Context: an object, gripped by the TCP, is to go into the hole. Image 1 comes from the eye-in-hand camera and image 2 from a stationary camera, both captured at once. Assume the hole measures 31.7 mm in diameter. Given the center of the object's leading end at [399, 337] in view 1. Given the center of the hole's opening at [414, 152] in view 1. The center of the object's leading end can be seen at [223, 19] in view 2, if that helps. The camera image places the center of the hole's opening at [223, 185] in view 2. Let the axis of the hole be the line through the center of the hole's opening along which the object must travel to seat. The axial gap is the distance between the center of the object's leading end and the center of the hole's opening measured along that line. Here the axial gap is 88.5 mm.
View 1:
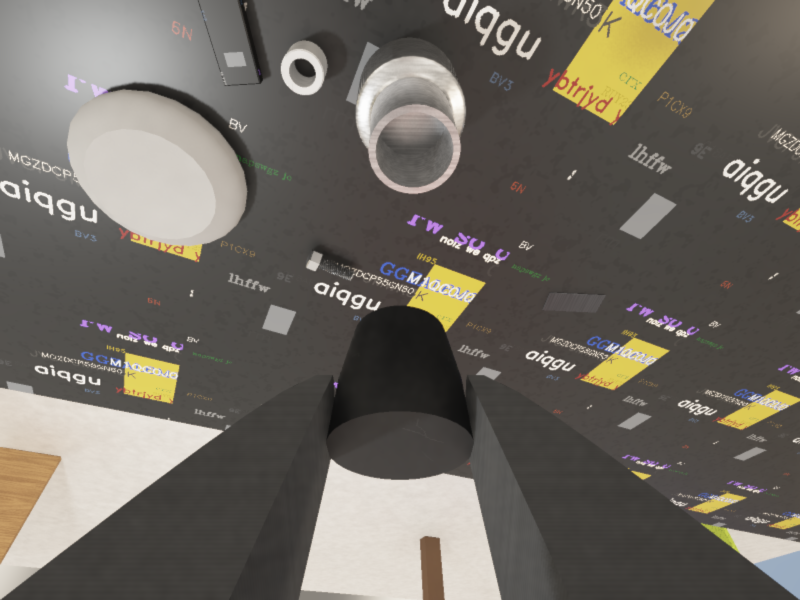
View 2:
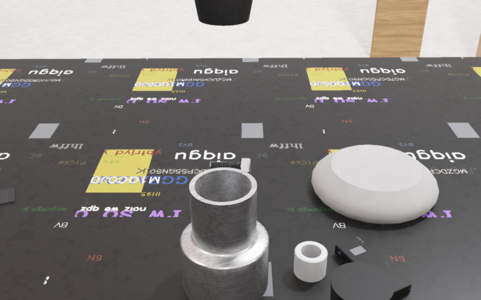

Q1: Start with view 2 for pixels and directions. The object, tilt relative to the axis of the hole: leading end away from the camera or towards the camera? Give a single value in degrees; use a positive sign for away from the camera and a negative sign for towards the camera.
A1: -2
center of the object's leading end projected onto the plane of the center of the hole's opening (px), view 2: [227, 171]
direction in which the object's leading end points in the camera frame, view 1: [0.00, -0.70, 0.71]
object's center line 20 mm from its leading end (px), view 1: [399, 400]
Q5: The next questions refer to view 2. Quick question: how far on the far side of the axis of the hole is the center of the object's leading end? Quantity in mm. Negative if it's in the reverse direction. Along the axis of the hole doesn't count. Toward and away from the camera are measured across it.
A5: +14.6
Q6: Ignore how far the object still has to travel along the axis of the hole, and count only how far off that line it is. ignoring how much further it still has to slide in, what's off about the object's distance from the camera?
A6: it's too far
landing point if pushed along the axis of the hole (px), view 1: [395, 180]
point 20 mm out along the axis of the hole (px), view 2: [222, 153]
